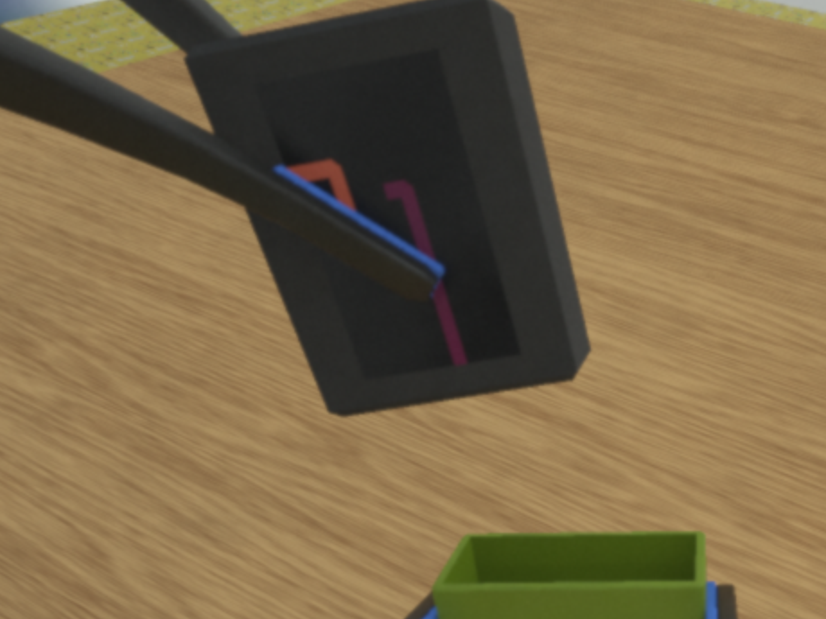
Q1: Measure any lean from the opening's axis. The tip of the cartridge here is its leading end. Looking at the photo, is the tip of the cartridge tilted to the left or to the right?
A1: To the right.
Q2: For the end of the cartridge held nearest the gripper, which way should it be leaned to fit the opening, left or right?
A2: right
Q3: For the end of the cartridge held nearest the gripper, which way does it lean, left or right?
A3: left
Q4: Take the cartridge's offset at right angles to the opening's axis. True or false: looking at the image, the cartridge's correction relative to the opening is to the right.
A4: True
